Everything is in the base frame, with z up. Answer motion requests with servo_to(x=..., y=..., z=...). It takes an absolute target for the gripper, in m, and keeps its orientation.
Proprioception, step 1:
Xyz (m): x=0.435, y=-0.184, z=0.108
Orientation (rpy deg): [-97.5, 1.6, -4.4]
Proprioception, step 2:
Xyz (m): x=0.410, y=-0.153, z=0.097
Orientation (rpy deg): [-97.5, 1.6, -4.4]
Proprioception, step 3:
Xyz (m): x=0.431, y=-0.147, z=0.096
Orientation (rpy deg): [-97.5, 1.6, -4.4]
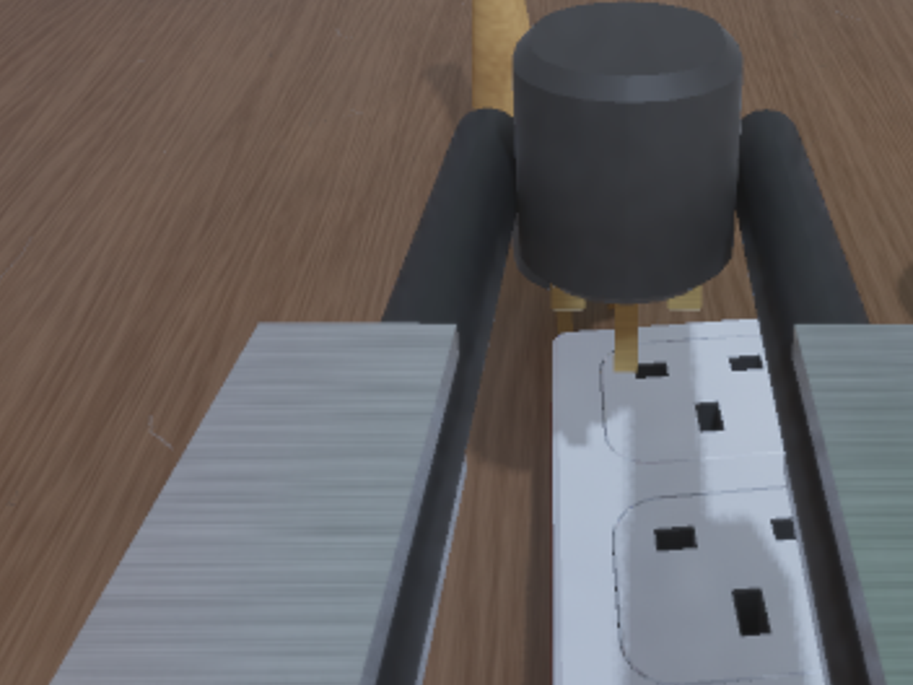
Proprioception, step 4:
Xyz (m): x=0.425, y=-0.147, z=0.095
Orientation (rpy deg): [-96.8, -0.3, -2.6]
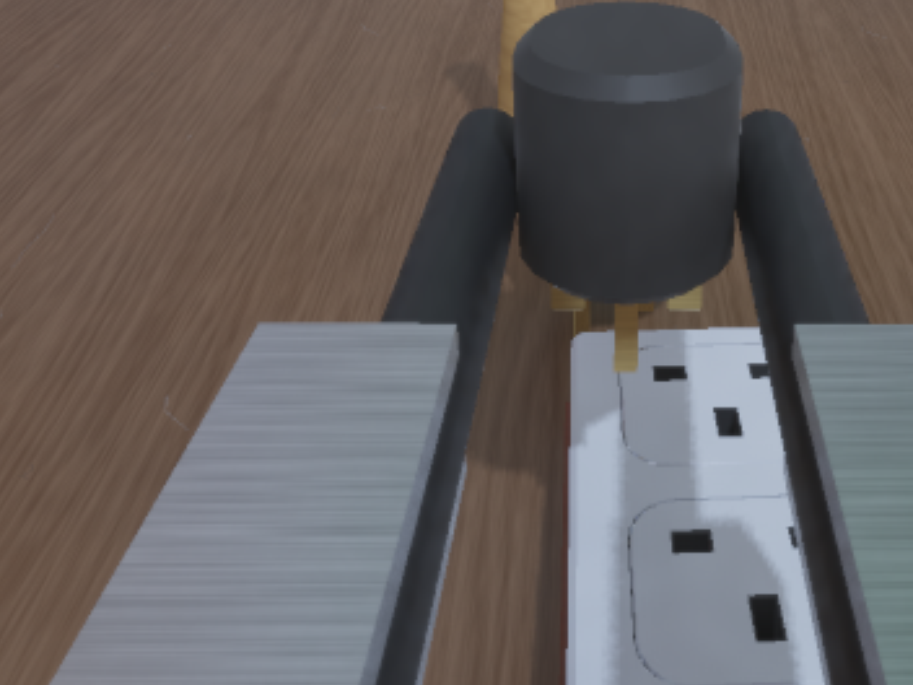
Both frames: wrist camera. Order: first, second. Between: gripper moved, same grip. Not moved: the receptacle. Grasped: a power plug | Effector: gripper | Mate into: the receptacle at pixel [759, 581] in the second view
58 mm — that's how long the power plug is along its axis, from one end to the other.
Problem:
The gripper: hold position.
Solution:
servo_to(x=0.425, y=-0.147, z=0.095)
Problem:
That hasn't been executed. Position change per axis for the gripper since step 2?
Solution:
x=0.015, y=0.006, z=-0.002
